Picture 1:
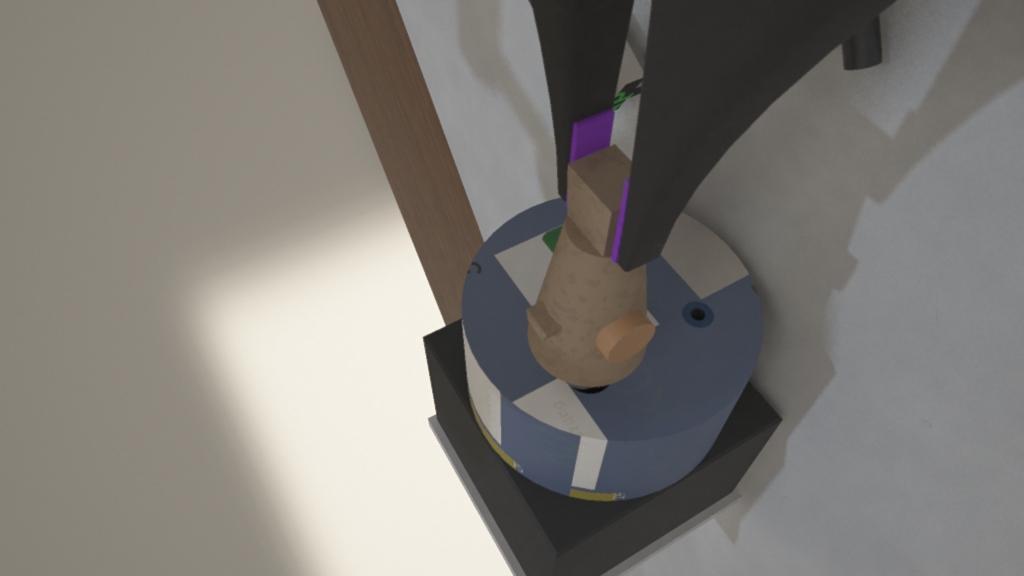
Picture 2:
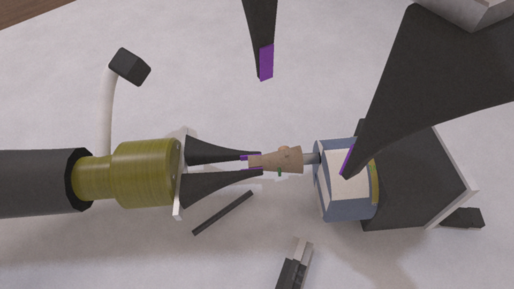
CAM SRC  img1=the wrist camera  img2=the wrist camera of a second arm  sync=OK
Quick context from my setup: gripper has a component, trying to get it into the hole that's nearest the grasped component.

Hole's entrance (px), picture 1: (588, 372)
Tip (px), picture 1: (581, 369)
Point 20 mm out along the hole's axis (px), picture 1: (596, 331)
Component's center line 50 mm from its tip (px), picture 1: (601, 249)
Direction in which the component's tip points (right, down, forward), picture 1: [0.00, 0.59, 0.81]
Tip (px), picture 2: (318, 157)
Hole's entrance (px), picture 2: (319, 158)
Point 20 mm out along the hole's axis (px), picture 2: (300, 159)
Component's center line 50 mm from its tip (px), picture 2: (269, 162)
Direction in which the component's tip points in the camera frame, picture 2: [1.00, -0.09, 0.01]
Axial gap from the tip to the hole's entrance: 1.9 mm
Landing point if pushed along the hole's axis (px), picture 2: (320, 157)
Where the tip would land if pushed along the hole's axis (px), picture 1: (580, 373)
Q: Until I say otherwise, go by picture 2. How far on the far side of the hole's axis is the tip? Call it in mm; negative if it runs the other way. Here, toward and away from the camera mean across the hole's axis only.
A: -2.1
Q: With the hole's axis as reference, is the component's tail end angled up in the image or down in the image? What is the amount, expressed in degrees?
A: 0°
